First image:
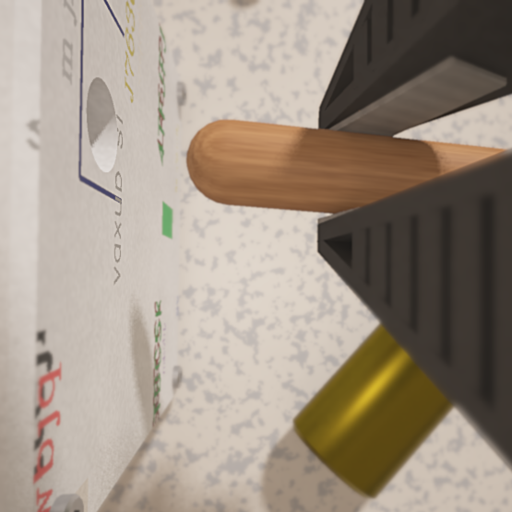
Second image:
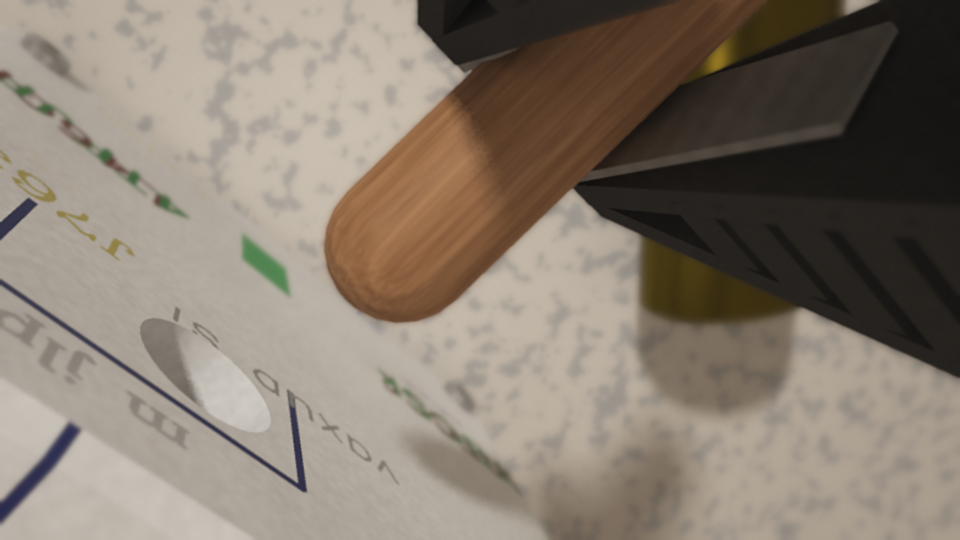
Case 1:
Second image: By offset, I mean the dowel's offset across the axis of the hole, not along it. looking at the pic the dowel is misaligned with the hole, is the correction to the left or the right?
to the left
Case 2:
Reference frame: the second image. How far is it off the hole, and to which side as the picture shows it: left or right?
3 mm to the right
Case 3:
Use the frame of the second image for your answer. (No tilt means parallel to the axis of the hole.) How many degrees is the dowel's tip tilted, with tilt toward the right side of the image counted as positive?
-3°
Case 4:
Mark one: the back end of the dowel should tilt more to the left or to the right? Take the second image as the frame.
left
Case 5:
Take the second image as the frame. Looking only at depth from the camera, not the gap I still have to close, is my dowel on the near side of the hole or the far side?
It's on the far side.
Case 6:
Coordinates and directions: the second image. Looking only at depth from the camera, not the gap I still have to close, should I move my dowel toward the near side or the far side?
Toward the near side.
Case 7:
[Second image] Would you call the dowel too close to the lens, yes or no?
No
